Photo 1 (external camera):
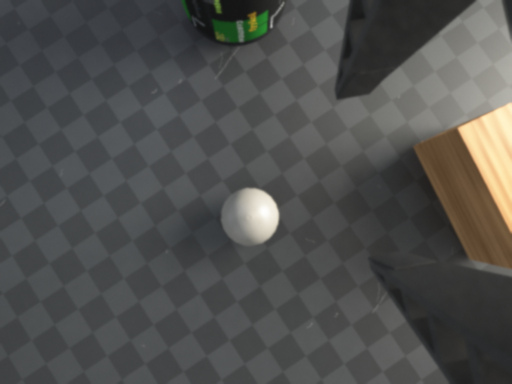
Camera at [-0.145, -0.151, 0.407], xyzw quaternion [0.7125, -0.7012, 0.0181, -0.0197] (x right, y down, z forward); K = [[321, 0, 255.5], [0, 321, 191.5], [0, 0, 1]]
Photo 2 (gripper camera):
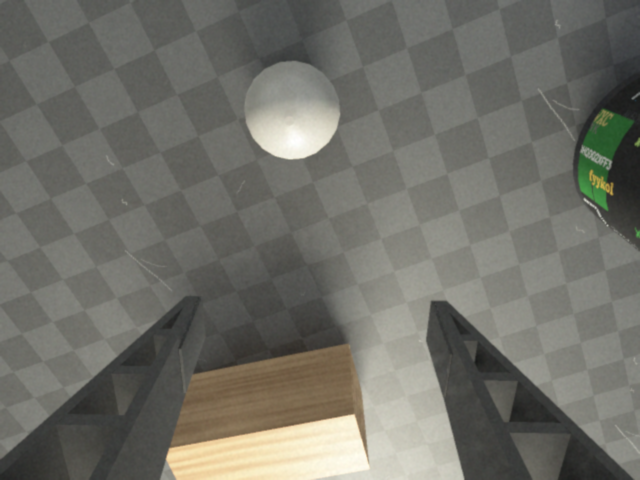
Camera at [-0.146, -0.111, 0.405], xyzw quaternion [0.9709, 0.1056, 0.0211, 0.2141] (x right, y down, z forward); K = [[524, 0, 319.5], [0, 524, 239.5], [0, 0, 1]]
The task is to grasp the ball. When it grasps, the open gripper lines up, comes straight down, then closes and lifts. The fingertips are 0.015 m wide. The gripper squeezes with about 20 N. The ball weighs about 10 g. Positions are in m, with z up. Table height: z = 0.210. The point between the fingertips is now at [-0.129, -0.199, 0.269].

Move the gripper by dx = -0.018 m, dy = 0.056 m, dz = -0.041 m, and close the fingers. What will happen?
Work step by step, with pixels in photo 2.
Open fingertips: [197, 98] and [404, 103]
Their height above the table: 0.018 m
Way in: clear.
The fingers overlap it by 0.014 m from their tips.
Width at the pads: 0.031 m
Once gripped, the pads press on it about 10° from head-on.
Weight: about 10 g
Center of mass: [292, 110], 0.004 m horizontally from the middle of where it's gripped
The pads can hold that.
Answer: It's held firmly, and lifts cleanly.
